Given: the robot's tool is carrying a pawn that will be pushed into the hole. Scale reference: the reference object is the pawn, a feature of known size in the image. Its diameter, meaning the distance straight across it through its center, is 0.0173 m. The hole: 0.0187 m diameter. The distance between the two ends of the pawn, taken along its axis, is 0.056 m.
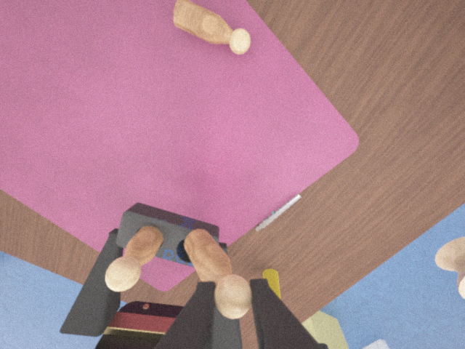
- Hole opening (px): (190, 250)
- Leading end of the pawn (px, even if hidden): (197, 241)
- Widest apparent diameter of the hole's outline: 28 px
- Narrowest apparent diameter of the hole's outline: 25 px
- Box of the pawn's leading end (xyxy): [184, 229, 209, 253]
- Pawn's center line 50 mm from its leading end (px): (235, 298)
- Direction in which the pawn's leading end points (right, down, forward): [-0.45, -0.15, 0.88]
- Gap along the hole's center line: 4 mm
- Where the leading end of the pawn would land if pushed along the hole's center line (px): (198, 238)

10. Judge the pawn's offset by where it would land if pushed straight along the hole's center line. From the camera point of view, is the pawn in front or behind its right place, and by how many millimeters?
In front, 10 mm

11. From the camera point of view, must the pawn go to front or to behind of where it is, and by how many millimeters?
To behind, 10 mm

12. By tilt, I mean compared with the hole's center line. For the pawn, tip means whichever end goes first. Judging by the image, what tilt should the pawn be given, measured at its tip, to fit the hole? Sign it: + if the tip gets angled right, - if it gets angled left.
24.7°

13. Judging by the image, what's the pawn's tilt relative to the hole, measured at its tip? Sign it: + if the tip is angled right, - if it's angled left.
-24.7°

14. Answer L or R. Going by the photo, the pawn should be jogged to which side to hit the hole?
L

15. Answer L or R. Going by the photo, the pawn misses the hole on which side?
R

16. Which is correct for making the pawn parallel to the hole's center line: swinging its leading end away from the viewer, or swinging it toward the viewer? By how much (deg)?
Toward, 9.2°

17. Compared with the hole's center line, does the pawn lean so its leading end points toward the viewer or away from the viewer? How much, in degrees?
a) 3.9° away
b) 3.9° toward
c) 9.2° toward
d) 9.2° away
d
